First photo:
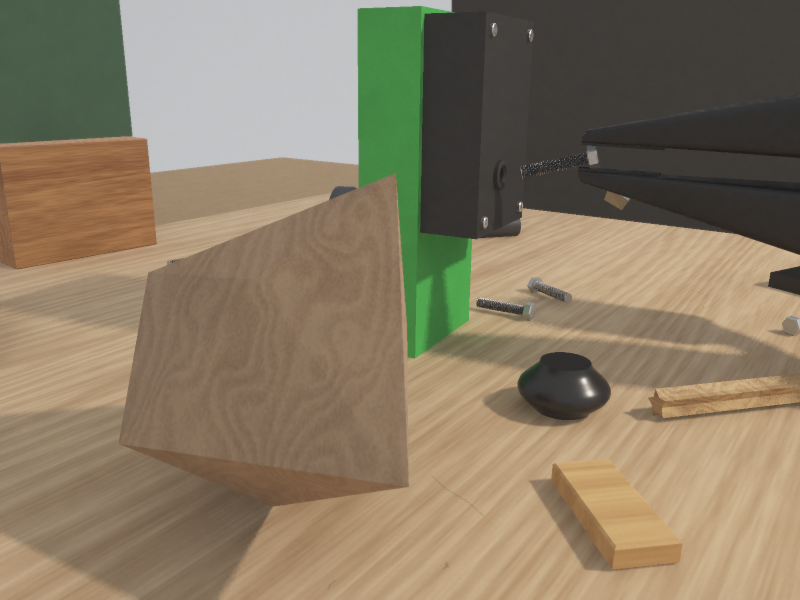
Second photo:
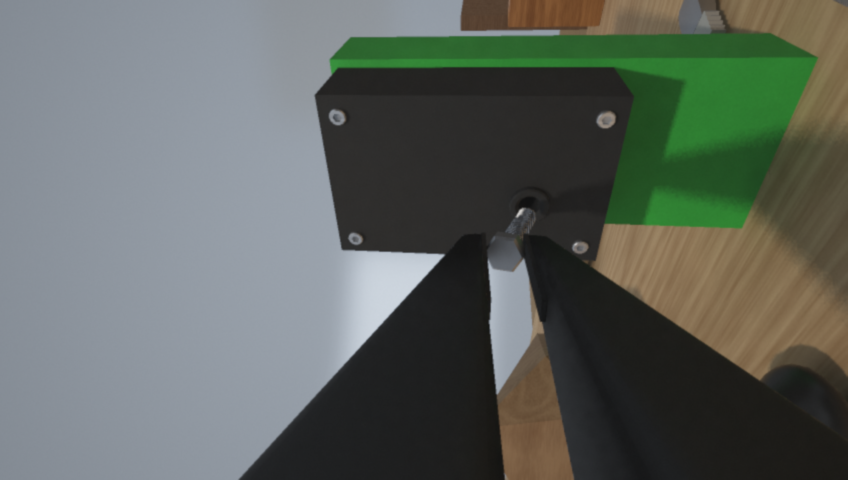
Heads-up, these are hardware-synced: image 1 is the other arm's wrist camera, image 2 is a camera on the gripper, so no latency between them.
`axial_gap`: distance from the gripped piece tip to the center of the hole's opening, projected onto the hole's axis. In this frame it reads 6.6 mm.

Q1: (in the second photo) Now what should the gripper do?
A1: Tilt the gripped piece's tail end 12 deg right and 18 deg away from the camera, pivoting on its leading end. Move the gripped piece 1.0 mm right and 1.6 mm away from the camera. Then push it straight in.
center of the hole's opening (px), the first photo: [503, 175]
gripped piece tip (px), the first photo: [521, 172]
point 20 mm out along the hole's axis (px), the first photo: [554, 179]
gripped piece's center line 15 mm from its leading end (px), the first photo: [561, 163]
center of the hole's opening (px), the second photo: [529, 207]
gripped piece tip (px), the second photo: [527, 216]
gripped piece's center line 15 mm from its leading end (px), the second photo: [515, 234]
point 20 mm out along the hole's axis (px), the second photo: [535, 251]
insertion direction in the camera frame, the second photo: [0.11, -0.59, 0.80]
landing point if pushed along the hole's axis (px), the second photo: [525, 203]
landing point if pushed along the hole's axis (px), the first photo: [504, 171]
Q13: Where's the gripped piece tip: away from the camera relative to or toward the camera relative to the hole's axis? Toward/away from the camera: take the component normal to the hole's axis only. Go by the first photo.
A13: away
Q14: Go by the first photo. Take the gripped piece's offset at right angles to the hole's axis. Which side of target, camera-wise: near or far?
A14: Far.
